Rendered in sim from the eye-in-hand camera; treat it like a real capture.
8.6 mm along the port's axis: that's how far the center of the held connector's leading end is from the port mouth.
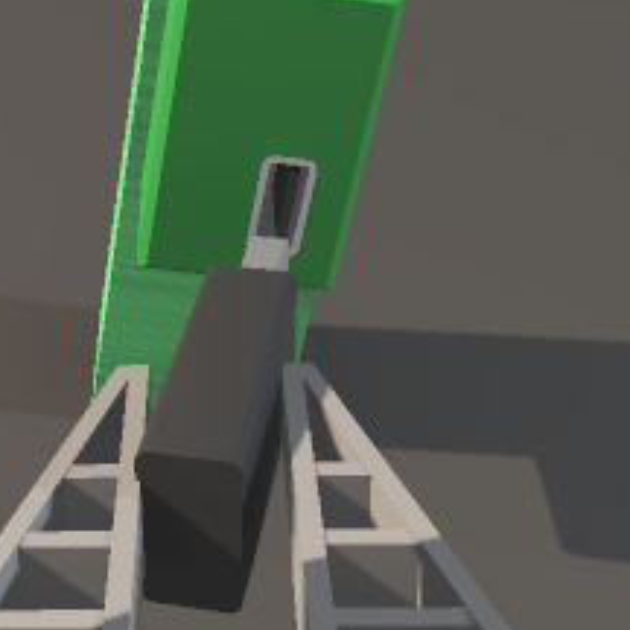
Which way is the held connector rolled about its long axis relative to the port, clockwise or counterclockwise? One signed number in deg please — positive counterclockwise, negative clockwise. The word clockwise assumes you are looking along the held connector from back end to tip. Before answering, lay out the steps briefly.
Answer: Across its tip, its midline runs from (250, 278) to (288, 282)
Matched to the port, that would run from (251, 275) to (287, 284)
So it's rolled about 10° counterclockwise
Answer: 10

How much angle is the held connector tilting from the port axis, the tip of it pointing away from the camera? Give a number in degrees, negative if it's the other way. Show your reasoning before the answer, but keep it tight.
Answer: Tip at (269, 280)
30 mm back along its center line: (221, 432)
If it were straight, that would be at (281, 452)
The difference has a component of 19.3 px closer to the camera
At about 7.39 px/mm, that's 19.3 / 7.39 = 2.6 mm
Its back end leans asin(2.6 / 30) = 5° that way, so its tip points farther from the camera
Answer: 5

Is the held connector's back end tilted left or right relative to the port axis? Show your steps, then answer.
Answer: Tip at (269, 280)
30 mm back along its center line: (221, 432)
If it were straight, that would be at (281, 452)
The difference has a component of 58.1 px left
At about 9.86 px/mm, that's 58.1 / 9.86 = 5.9 mm
Its back end leans asin(5.9 / 30) = 11° that way, so its tip points right
Answer: left

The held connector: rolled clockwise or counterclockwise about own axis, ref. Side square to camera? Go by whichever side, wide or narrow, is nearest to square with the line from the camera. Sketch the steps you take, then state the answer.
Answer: Across its tip, its midline runs from (250, 278) to (288, 282)
Square to the camera, that would run from (251, 274) to (287, 285)
So it's rolled about 14° counterclockwise
Answer: counterclockwise

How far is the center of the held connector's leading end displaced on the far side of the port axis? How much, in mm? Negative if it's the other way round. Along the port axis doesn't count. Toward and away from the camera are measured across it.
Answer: 4.6

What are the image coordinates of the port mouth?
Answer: (281, 207)

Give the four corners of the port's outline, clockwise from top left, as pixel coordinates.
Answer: (270, 161), (310, 167), (291, 250), (252, 246)

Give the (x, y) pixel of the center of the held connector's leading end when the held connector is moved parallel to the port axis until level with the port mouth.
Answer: (266, 239)
